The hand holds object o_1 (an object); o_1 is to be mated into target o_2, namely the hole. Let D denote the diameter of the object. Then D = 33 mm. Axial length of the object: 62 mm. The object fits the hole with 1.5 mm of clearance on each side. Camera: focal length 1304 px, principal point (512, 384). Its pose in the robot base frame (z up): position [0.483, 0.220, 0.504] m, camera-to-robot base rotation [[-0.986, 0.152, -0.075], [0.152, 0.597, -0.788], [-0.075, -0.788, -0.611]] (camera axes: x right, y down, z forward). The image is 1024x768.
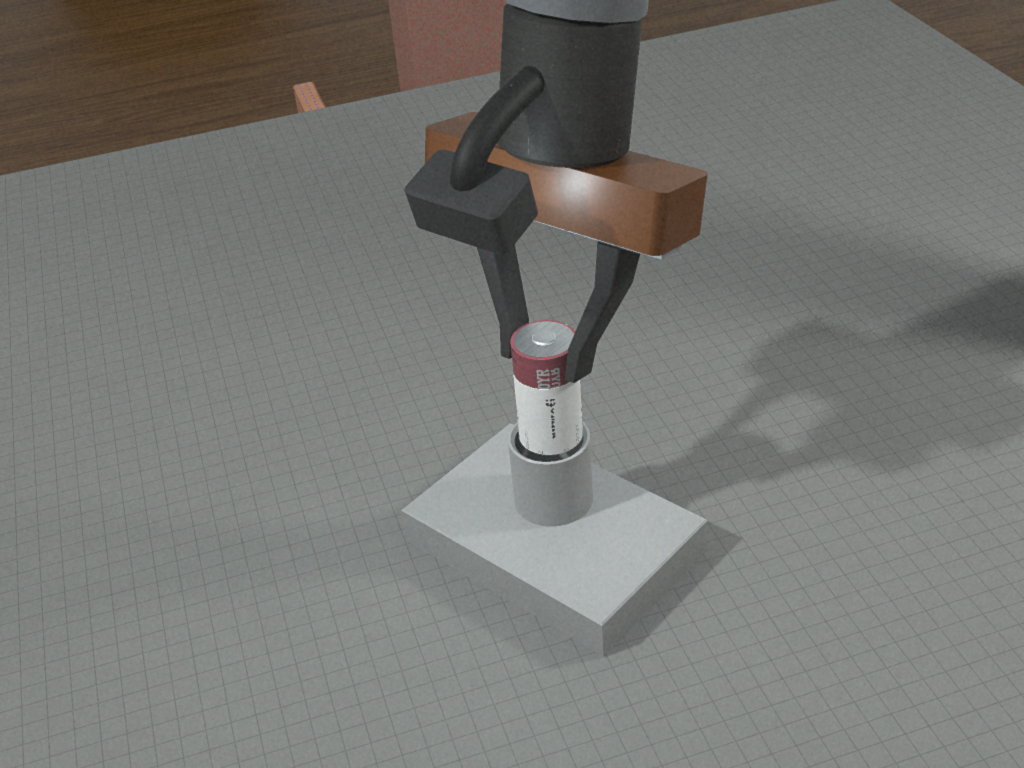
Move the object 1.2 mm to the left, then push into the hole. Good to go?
Yes. It's already straight, so go ahead.

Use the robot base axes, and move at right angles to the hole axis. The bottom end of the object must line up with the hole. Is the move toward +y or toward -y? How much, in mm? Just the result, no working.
0.2 mm -y

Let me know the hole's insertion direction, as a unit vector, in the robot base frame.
[0.00, 0.00, -1.00]

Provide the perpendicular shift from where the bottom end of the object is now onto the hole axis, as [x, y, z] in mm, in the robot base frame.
[1.1, -0.2, 0.0]

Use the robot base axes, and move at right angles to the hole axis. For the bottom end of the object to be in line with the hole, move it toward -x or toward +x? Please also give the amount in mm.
1.1 mm +x
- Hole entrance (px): (548, 436)
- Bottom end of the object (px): (550, 434)
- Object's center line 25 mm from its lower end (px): (548, 396)
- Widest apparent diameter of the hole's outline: 69 px
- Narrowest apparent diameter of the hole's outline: 44 px
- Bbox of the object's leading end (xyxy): [519, 414, 582, 455]
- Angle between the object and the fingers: 13 degrees
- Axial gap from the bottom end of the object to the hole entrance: 1.3 mm
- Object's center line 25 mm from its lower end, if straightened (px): (548, 396)
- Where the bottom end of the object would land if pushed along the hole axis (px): (551, 436)
